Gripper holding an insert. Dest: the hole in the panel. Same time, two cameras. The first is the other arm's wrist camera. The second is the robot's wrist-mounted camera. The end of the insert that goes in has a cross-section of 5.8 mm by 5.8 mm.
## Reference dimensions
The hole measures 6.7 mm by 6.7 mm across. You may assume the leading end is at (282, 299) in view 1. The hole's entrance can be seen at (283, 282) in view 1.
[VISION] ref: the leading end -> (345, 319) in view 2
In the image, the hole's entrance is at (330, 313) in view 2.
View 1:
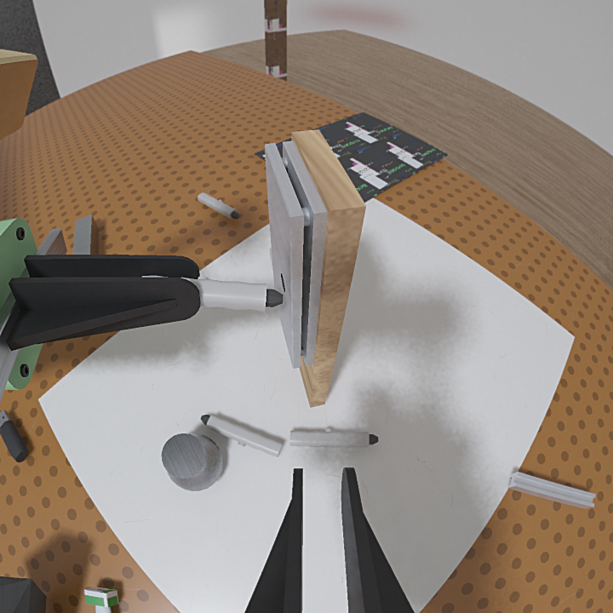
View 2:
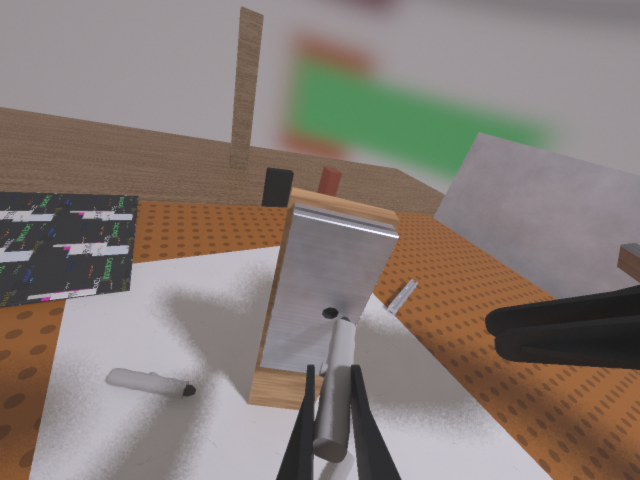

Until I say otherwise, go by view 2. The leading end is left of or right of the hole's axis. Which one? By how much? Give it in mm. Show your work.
Leading end at (345, 319), hole at (330, 313)
Gap along the axis ≈ 1.5 mm
Pushed straight in, it lands at (344, 316)
Its miss has a component of 14.1 px right
Scale that way ≈ 2.36 px/mm
Offset = 14.1 / 2.36 = 6.0 mm
=> Right, 6.0 mm
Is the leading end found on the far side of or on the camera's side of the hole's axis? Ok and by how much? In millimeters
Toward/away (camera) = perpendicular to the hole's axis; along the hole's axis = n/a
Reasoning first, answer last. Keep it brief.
View 2: leading end at (345, 319), hole at (330, 313)
View 1: leading end at (282, 299), hole at (283, 282)
Let g be the gap along the axis, d the offset away from view 2's camera, and s the offset to the right in view 2
s ≈ 6.0 mm
In view 2 it looks 2.9 mm out along the axis: 0.73 g + 0.68 d - 0.03 s = 2.9
In view 1 it looks 1.1 mm out along the axis: 0.99 g + 0.06 d - 0.09 s = 1.1
Solving: g = 1.5 mm, d = 2.9 mm
=> Far side, 2.9 mm
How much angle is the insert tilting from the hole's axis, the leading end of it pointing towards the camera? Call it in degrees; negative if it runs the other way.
-12
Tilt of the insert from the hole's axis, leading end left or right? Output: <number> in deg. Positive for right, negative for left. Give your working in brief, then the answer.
Leading end at (345, 319)
30 mm back along its center line: (337, 379)
If it were straight, that would be at (354, 393)
The difference has a component of 15.5 px left
At about 3.18 px/mm, that's 15.5 / 3.18 = 4.9 mm
Its back end leans asin(4.9 / 30) = 9° that way, so its leading end points right
=> 9
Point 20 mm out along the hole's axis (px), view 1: (227, 293)
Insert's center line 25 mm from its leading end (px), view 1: (210, 293)
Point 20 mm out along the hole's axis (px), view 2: (332, 356)
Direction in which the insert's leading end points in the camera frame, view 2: [0.17, -0.33, 0.93]
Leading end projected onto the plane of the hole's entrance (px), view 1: (287, 298)
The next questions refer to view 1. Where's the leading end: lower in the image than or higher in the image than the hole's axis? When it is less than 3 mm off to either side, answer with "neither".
Lower
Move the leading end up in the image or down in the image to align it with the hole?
Up
